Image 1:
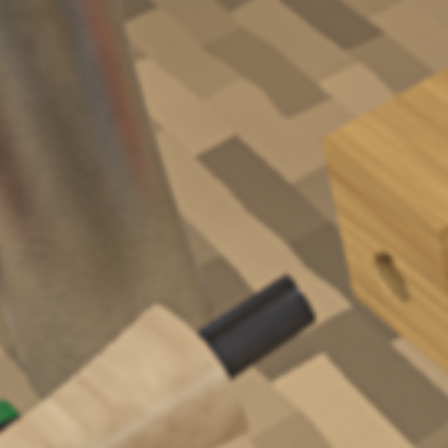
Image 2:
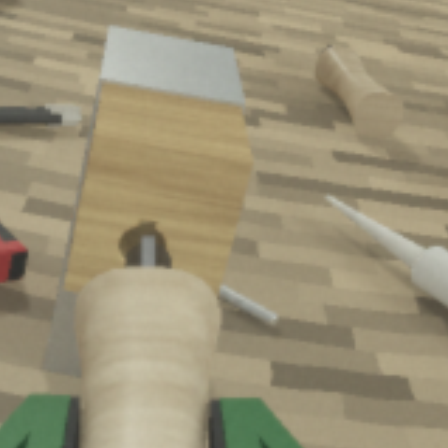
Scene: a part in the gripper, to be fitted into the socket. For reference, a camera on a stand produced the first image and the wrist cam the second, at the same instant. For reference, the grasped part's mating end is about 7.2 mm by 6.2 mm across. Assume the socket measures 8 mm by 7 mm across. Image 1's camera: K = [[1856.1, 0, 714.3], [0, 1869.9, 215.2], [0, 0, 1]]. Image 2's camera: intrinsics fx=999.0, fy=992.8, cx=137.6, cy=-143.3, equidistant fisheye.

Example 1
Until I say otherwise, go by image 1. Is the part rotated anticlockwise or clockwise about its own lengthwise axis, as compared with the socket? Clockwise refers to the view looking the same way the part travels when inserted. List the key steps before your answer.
Across its tip, its midline runs from (291, 278) to (309, 324)
Matched to the socket, that would run from (294, 280) to (306, 322)
So it's rolled about 10° anticlockwise
Answer: anticlockwise
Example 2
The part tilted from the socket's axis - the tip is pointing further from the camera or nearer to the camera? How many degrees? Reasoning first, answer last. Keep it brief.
Tip at (300, 301)
20 mm back along its center line: (158, 397)
If it were straight, that would be at (155, 390)
The difference has a component of 1.1 px further from the camera
At about 2.12 px/mm, that's 1.1 / 2.12 = 0.5 mm
Its tail end leans asin(0.5 / 20) = 1° that way, so its tip points nearer to the camera
Answer: 1° nearer
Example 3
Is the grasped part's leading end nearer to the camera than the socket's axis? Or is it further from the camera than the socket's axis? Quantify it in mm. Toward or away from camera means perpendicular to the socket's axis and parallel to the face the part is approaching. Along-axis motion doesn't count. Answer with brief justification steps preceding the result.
Image 1: tip at (300, 301), socket at (390, 279)
Image 2: tip at (148, 260), socket at (142, 247)
Let g be the gap along the axis, d the offset away from image 1's camera, and s the offset downward in image 1
s ≈ -3.5 mm
In image 1 it looks 10.4 mm out along the axis: 0.93 g + 0.36 d = 10.4
In image 2 it looks 0.9 mm across the axis (right is positive): -0.79 d + 0.62 s = 0.9
Solving: g = 12.7 mm, d = -3.9 mm
Answer: 3.9 mm nearer
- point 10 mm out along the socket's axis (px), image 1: (324, 320)
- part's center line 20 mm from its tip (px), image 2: (146, 349)
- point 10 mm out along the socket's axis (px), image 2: (141, 281)
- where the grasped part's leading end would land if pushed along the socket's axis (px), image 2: (149, 218)
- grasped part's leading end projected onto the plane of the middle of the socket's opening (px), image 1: (385, 249)
